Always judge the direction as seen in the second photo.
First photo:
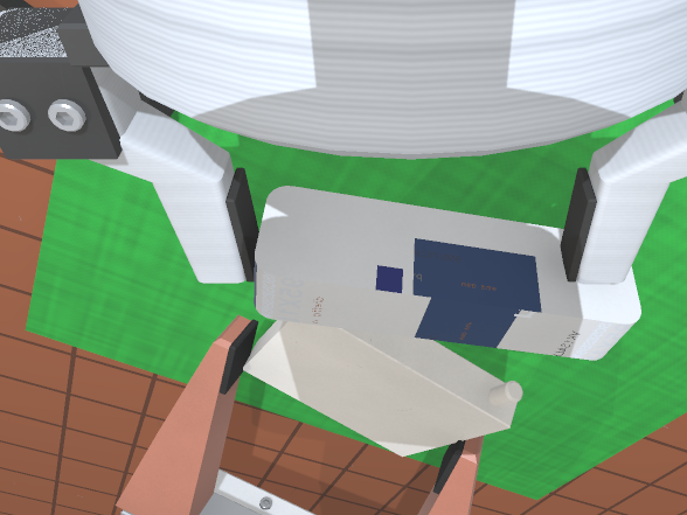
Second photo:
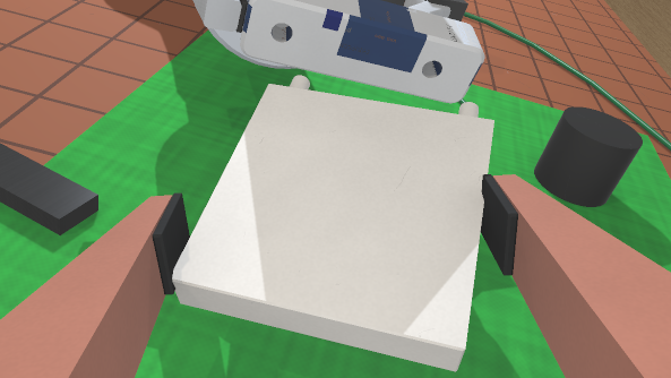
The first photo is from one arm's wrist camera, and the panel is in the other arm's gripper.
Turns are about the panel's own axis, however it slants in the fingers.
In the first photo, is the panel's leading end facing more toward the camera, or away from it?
Toward
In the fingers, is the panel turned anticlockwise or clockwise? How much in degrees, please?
Clockwise, 2 deg
